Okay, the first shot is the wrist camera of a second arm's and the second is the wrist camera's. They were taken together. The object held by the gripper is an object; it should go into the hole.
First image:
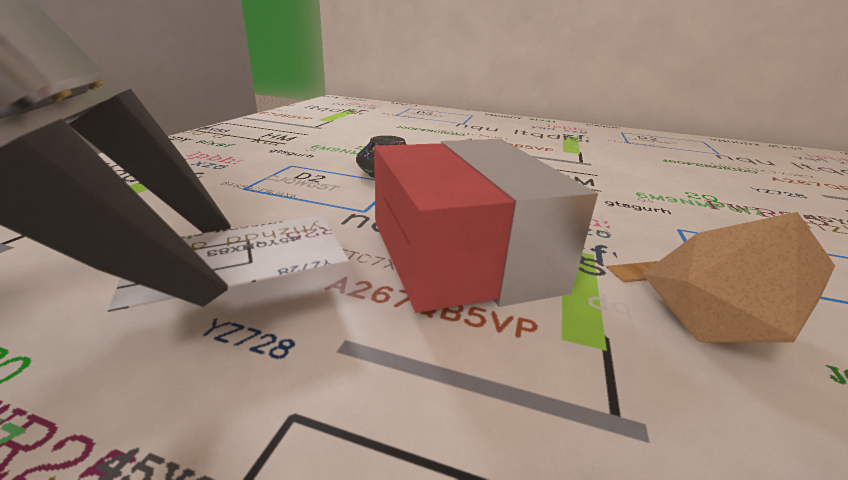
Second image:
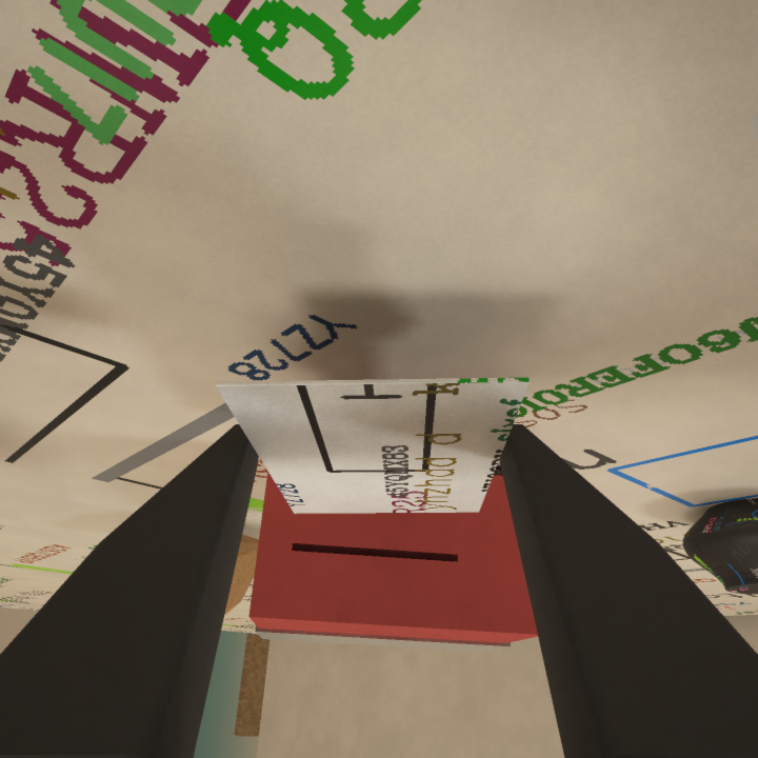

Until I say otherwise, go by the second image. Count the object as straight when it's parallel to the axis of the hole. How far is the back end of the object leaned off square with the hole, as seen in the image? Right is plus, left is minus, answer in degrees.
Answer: -8°
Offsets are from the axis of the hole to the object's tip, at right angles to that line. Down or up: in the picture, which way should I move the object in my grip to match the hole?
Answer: down
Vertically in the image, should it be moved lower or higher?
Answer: Lower
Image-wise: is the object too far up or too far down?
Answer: Too far up
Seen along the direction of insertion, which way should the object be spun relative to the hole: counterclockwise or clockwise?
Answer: It should be spun clockwise.
